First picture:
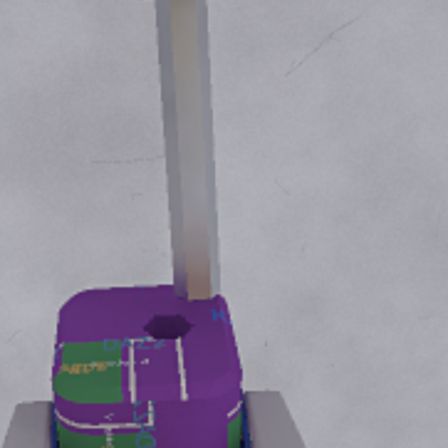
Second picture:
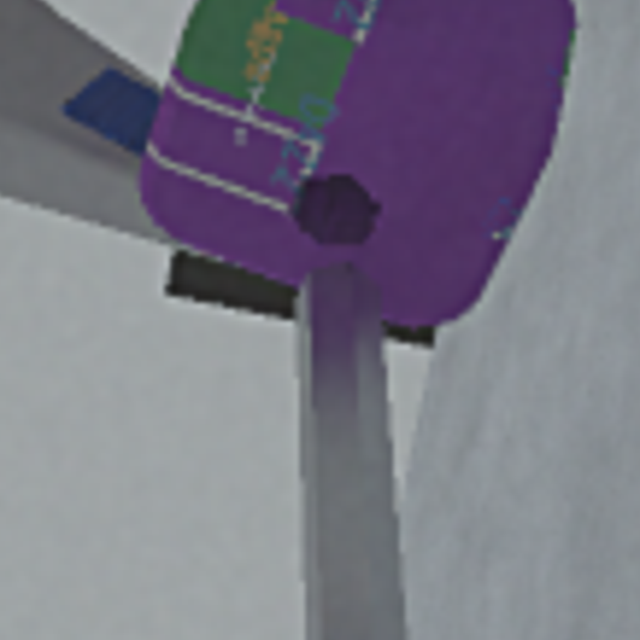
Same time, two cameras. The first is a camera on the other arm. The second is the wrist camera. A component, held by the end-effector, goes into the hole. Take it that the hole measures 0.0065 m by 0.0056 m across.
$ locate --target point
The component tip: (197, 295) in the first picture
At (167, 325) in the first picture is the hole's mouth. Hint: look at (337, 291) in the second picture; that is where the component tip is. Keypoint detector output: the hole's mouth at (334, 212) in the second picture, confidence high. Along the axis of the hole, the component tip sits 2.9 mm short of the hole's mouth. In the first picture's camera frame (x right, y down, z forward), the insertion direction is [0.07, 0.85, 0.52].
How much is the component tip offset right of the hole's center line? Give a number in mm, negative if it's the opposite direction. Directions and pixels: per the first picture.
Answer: 3.9
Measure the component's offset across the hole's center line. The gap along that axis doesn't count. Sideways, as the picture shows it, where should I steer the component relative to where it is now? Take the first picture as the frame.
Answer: Further left
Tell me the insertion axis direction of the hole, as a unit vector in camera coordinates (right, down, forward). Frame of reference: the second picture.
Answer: [0.21, -0.65, 0.73]
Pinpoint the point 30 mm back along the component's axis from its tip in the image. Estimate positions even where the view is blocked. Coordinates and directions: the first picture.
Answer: (183, 48)
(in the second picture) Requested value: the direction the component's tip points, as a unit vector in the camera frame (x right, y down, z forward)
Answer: [0.00, -0.69, 0.73]
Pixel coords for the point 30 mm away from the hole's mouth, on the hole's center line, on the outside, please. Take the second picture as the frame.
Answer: (238, 506)
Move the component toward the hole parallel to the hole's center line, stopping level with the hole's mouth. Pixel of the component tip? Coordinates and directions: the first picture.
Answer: (198, 315)
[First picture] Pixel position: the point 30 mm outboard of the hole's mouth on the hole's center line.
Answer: (159, 91)
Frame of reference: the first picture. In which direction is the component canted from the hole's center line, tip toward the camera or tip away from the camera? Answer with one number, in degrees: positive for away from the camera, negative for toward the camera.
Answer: -12.4
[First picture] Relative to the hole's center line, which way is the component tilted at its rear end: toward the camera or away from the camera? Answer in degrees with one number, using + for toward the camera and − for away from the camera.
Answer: -12.4
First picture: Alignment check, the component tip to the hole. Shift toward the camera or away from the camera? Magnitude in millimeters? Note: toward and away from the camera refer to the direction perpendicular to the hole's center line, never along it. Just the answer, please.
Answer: Toward, 2.3 mm
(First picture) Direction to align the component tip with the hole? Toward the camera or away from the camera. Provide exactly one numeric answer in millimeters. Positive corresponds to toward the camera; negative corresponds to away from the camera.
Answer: 2.3
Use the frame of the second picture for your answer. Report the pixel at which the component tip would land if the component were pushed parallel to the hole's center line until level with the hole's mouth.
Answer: (345, 266)
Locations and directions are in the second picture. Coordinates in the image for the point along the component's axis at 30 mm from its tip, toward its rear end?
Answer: (355, 620)
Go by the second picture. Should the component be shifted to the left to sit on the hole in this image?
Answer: Yes
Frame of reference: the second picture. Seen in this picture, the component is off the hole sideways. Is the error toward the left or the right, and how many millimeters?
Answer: Toward the right, 1.8 mm
